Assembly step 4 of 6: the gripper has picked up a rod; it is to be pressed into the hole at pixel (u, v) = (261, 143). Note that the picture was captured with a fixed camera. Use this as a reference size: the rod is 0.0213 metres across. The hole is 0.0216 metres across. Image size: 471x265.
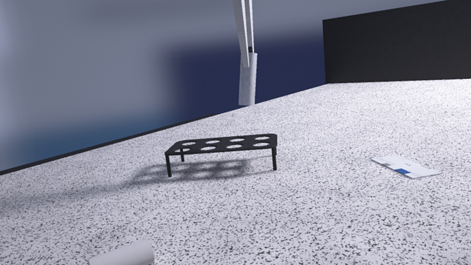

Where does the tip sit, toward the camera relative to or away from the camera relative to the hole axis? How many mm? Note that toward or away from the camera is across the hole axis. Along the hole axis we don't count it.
Unclear from this view: somewhere between 2.0 mm away and 25.0 mm away. I'd look again from closer, or from another side.
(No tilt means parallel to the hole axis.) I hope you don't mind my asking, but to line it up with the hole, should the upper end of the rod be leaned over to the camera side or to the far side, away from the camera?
Camera side
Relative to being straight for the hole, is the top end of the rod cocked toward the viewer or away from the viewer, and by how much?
Away from the viewer, 6°
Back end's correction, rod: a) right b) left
b
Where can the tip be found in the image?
[246, 105]
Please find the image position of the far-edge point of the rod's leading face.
[246, 104]
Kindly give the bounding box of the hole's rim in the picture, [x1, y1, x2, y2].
[253, 141, 269, 145]
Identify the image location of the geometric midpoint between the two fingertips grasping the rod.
[249, 66]
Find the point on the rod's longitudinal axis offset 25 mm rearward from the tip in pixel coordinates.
[247, 86]
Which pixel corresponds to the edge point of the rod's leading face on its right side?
[254, 105]
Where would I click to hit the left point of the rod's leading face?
[238, 104]
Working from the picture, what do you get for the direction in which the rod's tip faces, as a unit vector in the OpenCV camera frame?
[-0.04, 0.99, 0.12]
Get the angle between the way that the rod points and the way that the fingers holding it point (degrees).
10
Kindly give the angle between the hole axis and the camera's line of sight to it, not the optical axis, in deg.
76
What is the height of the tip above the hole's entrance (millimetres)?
52.0
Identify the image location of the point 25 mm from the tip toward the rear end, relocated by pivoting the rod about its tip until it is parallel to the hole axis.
[244, 86]
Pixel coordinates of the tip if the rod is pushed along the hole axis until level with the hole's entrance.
[250, 142]
